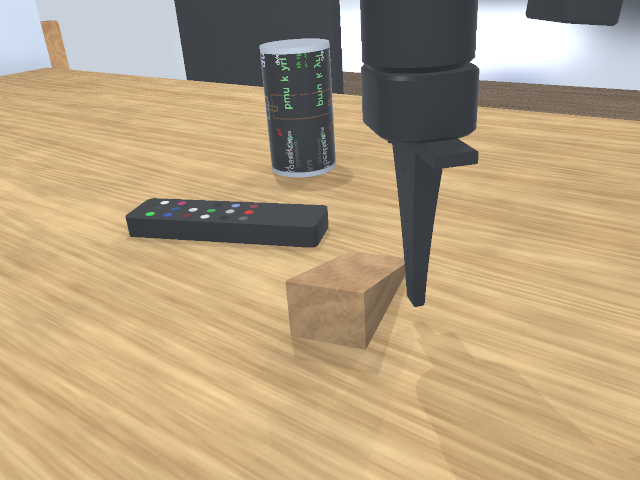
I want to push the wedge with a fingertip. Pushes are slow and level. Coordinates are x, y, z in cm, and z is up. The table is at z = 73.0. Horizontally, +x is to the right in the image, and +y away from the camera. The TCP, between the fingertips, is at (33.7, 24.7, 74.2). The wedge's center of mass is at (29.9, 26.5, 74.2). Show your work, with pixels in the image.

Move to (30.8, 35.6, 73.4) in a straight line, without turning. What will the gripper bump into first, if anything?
Path of the gripper's tip: (415, 302) to (354, 235)
Height above the table: 1.2 cm to 0.4 cm
After 2.2 cm, a finger hits the wedge at (392, 271).
Answer: The wedge
